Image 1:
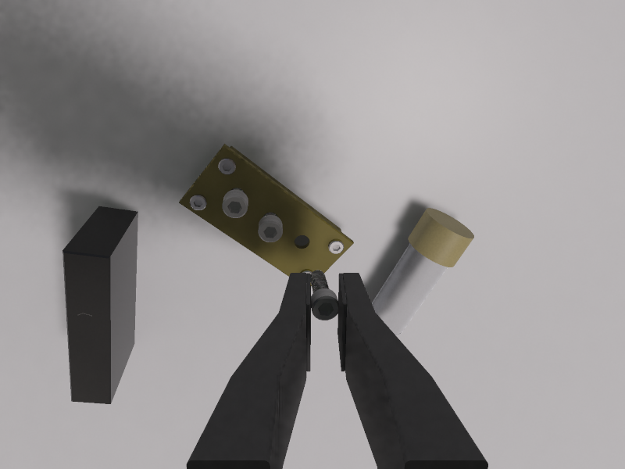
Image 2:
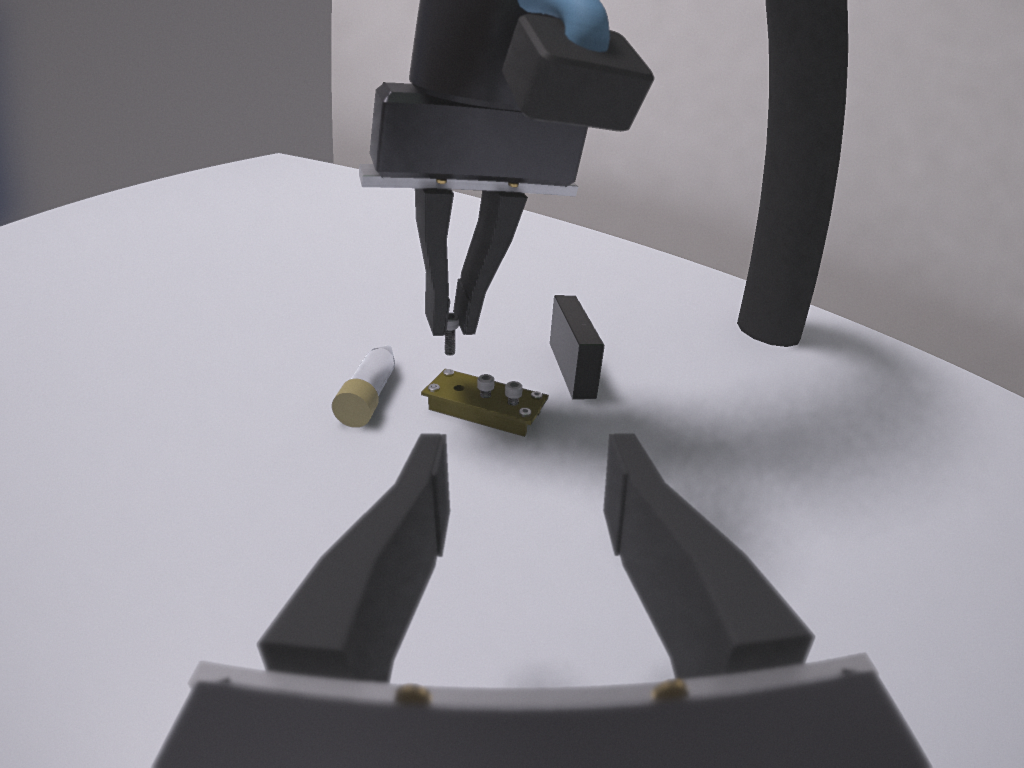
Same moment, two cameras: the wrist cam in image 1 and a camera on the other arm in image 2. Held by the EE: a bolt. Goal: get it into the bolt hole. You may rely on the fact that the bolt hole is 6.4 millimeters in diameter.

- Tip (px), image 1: (317, 276)
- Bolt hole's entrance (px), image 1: (301, 242)
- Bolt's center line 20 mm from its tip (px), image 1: (324, 303)
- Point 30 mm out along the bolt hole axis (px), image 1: (307, 282)
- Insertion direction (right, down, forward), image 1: [-0.08, -0.46, 0.88]
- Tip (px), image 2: (450, 352)
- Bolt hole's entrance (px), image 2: (458, 388)
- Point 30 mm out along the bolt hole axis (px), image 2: (459, 341)
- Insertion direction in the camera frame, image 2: [-0.05, 0.85, 0.52]
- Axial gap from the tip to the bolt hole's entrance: 22 mm
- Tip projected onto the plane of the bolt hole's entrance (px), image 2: (450, 386)
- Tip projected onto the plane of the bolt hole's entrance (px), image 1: (312, 248)

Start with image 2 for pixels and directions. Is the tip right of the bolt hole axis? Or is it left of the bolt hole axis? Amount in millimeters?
Left, 5 mm

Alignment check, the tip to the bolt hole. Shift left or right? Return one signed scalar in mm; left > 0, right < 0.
-5

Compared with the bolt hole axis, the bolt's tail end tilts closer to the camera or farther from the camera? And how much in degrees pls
Closer, 7°

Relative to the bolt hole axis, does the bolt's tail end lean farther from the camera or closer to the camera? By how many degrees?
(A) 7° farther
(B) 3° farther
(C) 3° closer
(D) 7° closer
D

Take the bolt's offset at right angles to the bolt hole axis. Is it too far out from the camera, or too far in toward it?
Too far out from the camera, 2 mm.

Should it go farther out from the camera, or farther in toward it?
Farther in toward the camera, 2 mm.
